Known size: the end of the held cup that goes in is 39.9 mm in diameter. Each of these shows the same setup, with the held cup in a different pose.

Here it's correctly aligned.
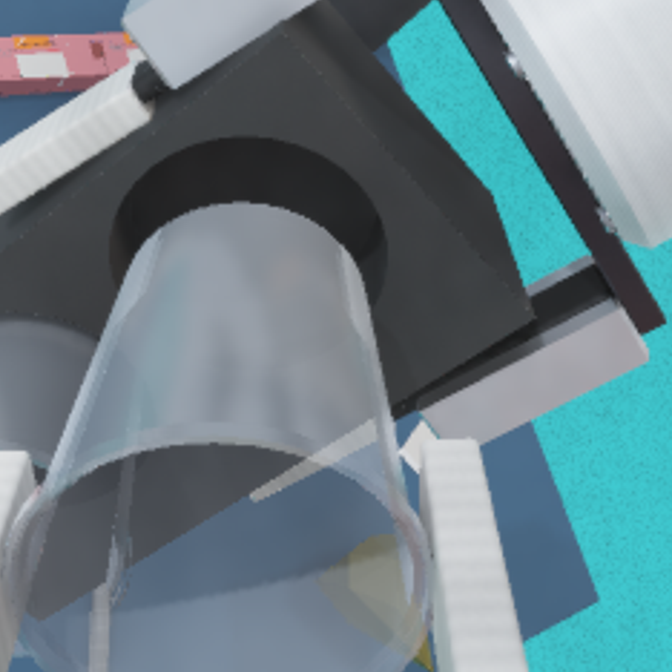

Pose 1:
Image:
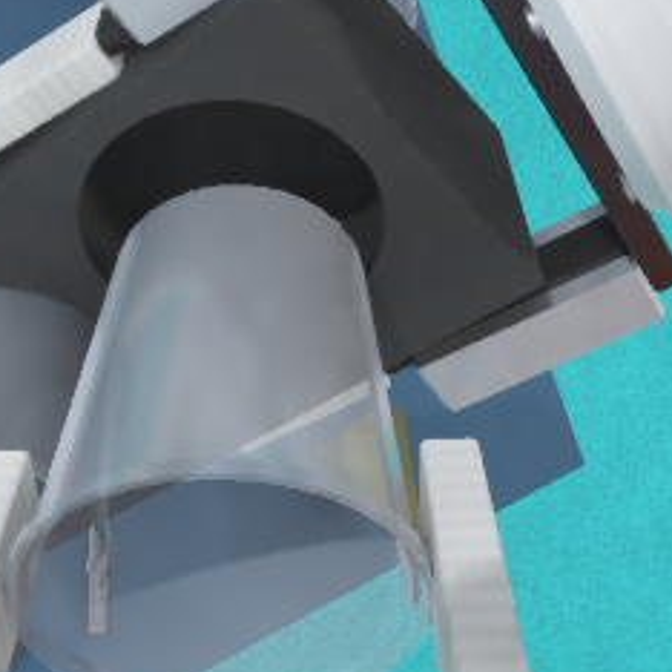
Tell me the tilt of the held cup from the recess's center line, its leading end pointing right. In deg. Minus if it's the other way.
-0.2

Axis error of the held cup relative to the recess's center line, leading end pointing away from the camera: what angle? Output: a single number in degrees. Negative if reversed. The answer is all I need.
1.7

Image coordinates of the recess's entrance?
(232, 228)

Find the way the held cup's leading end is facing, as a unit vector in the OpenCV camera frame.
[-0.01, -0.56, 0.83]

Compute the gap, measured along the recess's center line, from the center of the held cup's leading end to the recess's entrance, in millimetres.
4

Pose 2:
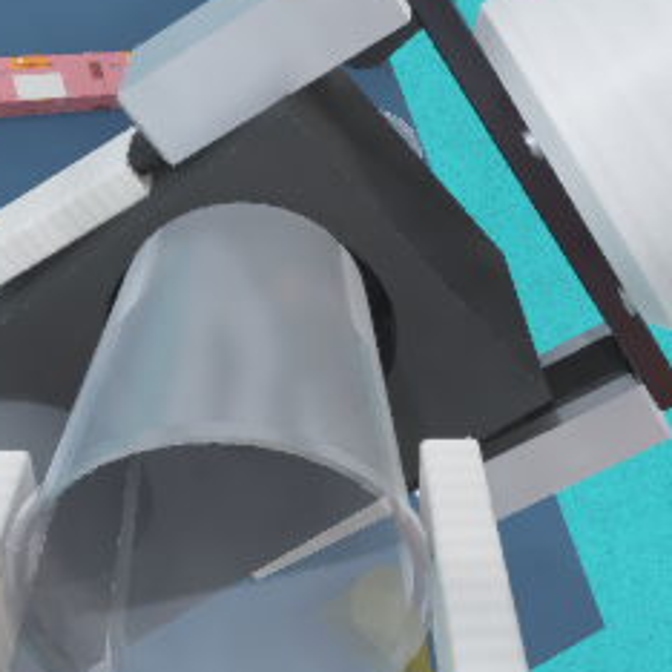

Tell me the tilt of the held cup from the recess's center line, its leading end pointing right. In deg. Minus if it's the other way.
0.0

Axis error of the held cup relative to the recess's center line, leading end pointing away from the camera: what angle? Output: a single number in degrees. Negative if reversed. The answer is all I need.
0.0

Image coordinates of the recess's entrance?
(251, 341)

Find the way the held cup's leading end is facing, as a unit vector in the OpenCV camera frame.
[0.00, -0.45, 0.89]

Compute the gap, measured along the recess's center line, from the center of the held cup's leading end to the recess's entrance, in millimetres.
0

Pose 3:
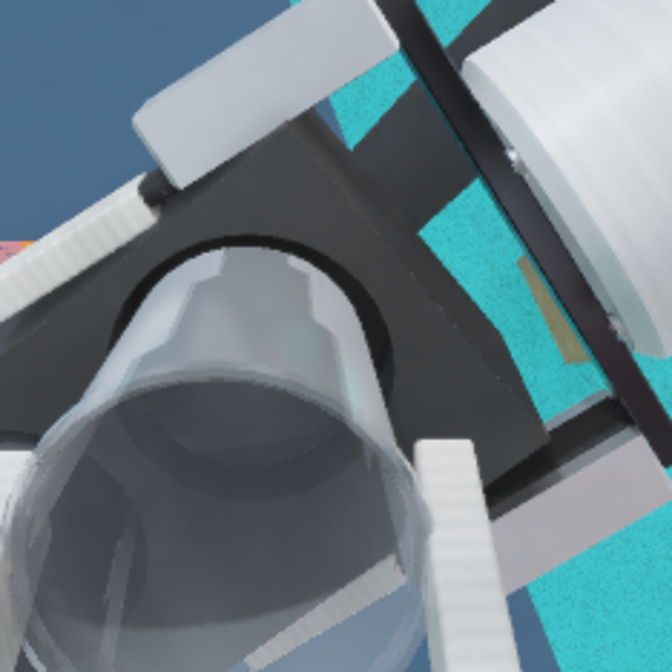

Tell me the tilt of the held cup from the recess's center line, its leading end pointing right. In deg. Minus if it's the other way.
0.0

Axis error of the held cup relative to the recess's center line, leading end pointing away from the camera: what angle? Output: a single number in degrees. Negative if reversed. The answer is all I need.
0.1

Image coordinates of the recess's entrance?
(250, 371)

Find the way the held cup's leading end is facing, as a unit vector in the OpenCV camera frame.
[0.00, -0.21, 0.98]

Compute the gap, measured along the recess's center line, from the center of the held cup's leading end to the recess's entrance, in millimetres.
3

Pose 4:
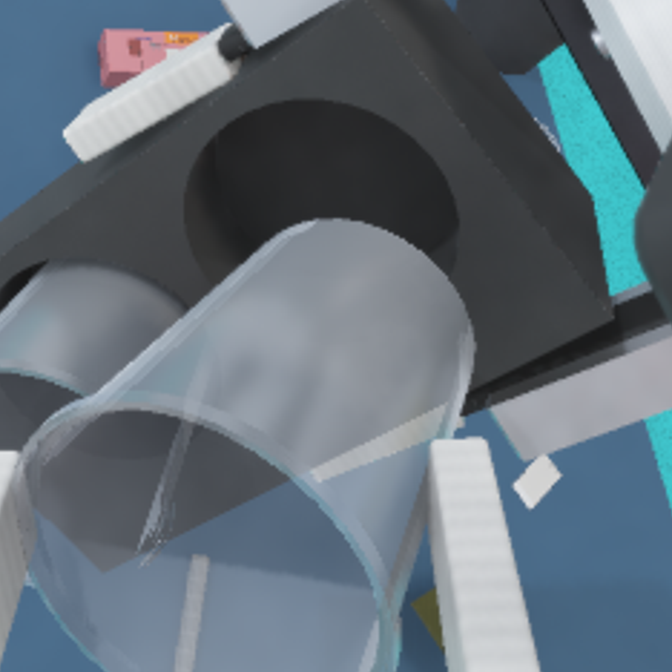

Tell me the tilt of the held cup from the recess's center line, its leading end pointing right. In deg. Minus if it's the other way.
12.5

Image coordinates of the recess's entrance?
(318, 228)

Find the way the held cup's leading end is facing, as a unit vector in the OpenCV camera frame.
[0.39, -0.37, 0.85]

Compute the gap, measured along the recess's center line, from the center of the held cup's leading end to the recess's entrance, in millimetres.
17

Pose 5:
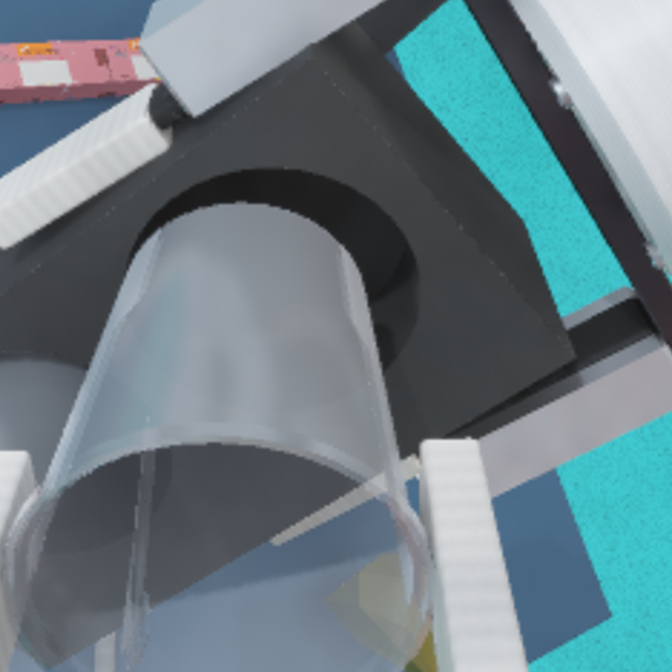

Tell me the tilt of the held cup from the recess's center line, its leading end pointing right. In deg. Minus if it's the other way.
0.0

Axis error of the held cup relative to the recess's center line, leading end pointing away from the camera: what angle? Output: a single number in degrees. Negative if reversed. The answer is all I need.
0.0

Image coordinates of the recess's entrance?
(272, 298)

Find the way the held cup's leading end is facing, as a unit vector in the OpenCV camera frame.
[0.00, -0.45, 0.89]

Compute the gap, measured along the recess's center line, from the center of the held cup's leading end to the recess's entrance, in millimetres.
2

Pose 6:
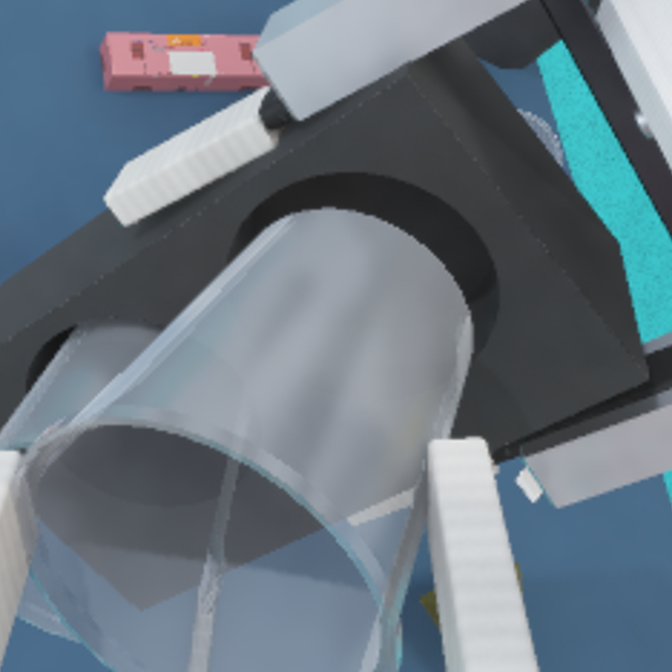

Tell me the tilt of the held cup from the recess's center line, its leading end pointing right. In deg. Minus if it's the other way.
12.5

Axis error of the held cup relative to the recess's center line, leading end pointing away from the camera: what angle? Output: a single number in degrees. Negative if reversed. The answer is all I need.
-1.8

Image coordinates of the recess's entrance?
(359, 293)

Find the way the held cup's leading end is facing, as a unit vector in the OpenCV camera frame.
[0.38, -0.42, 0.83]

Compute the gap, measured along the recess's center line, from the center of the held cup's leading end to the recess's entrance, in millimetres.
16

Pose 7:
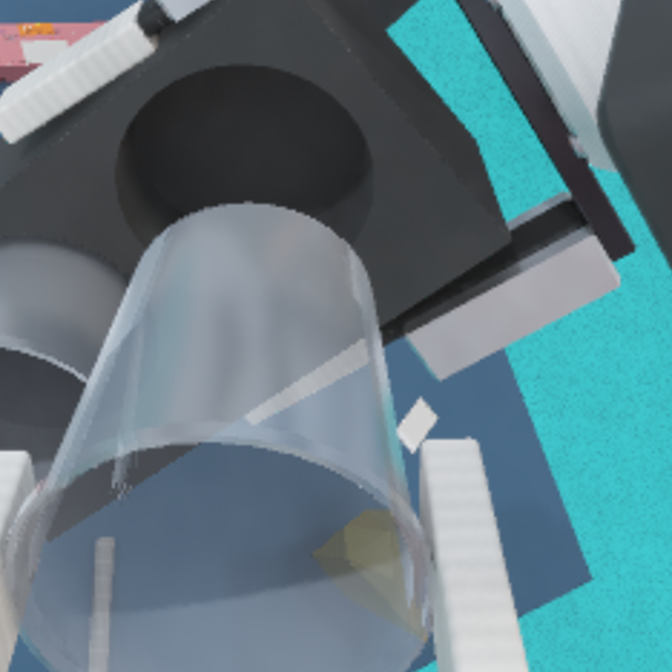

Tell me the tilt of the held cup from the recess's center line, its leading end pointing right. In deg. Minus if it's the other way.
1.2

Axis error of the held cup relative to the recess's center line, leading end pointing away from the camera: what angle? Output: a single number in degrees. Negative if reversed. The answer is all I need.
-0.6

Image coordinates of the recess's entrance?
(245, 184)

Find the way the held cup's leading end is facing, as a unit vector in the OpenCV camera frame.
[0.02, -0.45, 0.89]

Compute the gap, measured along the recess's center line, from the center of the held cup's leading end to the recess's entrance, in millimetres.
31
